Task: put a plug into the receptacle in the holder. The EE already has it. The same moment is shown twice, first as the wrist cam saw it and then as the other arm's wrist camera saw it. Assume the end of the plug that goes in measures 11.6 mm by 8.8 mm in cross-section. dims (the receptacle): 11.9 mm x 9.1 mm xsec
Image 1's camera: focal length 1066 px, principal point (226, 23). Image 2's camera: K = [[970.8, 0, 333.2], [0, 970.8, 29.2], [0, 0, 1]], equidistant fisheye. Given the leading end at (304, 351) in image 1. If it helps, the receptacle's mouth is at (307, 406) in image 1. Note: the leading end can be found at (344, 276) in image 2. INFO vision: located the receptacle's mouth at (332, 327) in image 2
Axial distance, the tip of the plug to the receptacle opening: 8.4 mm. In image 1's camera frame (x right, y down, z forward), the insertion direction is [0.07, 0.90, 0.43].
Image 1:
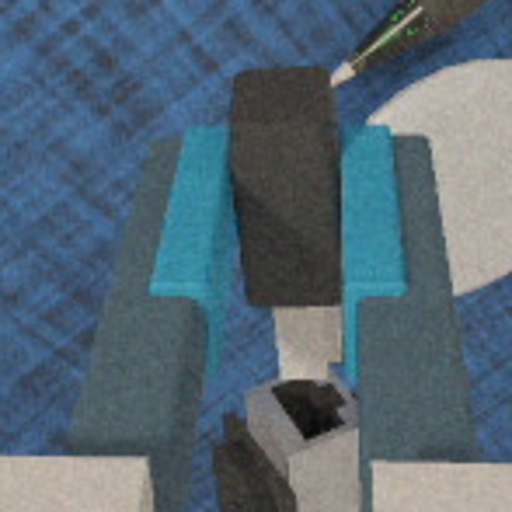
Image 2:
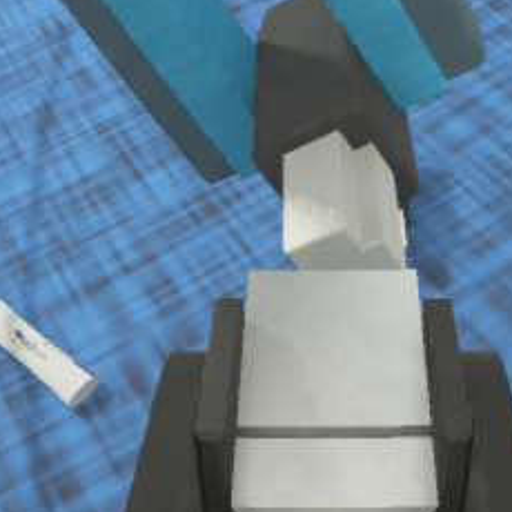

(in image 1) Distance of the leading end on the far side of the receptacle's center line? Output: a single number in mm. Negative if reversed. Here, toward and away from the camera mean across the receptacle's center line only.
+2.6
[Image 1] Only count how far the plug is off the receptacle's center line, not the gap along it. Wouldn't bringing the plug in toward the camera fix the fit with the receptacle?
Yes
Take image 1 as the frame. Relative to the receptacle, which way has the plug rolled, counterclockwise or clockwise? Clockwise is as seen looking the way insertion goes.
clockwise
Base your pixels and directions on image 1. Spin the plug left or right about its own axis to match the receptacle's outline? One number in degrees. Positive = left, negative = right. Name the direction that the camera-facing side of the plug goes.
-29.0
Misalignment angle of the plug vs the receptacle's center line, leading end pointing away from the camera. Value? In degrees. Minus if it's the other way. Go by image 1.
+0.9
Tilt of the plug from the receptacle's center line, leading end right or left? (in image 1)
right
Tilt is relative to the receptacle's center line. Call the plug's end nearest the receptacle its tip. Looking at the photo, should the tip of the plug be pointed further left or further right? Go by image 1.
It should be pointed further left.
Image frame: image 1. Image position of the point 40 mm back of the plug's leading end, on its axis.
(283, 126)
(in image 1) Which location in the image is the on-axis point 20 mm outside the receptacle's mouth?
(301, 302)
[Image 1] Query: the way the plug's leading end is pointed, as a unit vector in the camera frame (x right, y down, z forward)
[0.11, 0.89, 0.45]
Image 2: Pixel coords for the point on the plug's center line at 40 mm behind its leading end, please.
(328, 51)
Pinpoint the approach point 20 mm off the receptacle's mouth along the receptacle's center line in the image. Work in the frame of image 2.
(331, 181)
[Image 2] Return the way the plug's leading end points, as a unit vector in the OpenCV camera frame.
[0.04, 0.53, -0.85]
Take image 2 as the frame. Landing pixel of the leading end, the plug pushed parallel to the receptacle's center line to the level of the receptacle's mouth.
(345, 343)
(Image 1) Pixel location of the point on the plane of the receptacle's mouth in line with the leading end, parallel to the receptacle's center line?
(307, 393)
